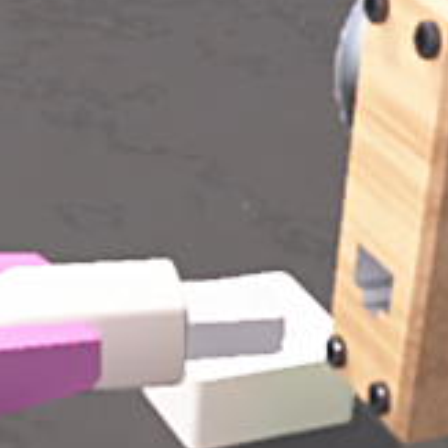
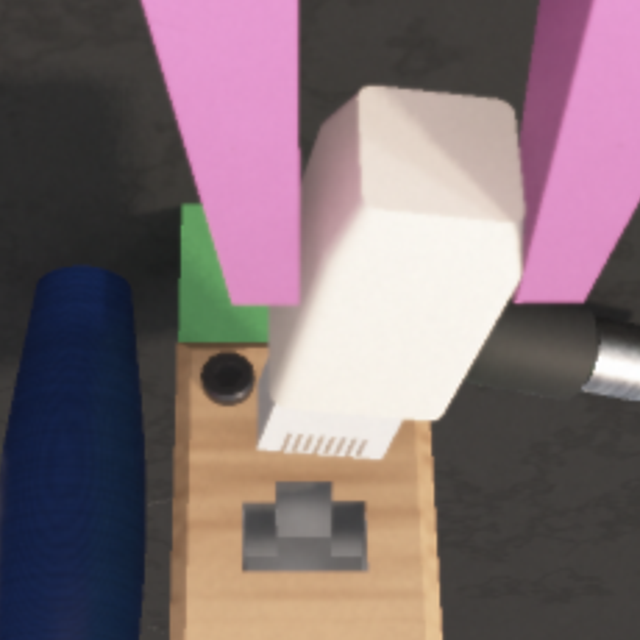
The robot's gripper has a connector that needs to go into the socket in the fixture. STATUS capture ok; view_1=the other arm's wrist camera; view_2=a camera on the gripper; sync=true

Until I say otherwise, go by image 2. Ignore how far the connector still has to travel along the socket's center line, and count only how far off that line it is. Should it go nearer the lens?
Yes
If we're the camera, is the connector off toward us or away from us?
away from us
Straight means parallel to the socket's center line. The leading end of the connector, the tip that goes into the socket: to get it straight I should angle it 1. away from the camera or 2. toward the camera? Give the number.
1
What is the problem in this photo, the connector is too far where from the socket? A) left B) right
B
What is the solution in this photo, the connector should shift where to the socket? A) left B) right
A
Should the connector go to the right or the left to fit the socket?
It should go to the left.
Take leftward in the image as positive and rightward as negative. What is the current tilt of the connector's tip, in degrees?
11°
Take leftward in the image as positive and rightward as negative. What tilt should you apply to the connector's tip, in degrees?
-11°
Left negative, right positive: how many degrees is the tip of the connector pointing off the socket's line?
-11°
